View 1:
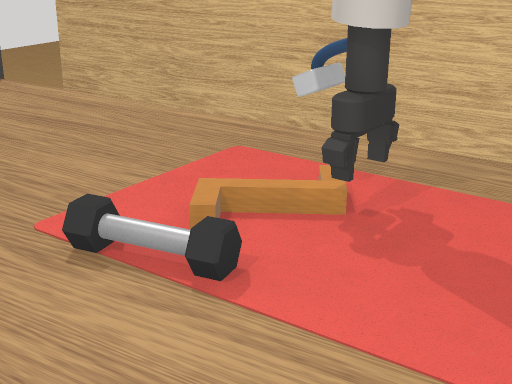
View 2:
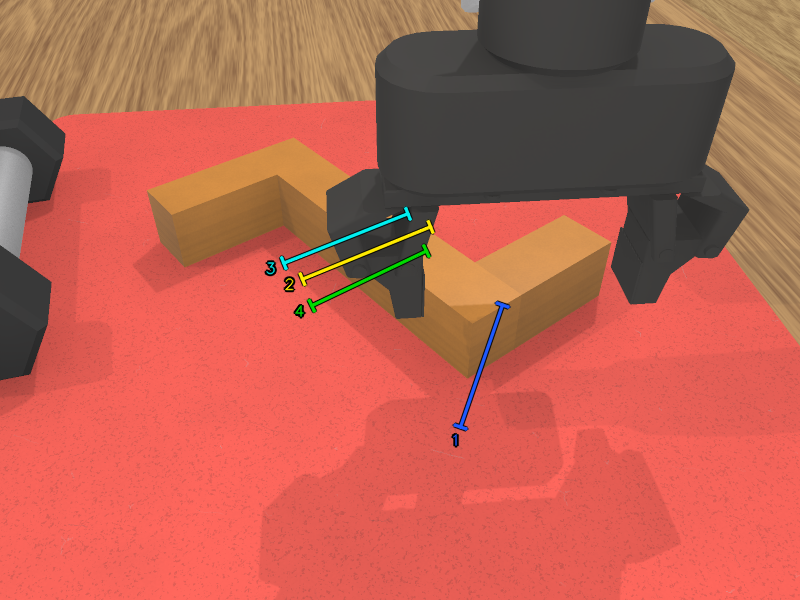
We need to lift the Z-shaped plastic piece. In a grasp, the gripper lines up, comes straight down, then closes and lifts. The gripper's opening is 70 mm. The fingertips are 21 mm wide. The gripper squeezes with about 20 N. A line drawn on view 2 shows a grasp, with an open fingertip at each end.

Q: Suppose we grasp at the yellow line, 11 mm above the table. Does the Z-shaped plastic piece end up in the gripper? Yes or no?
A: Yes
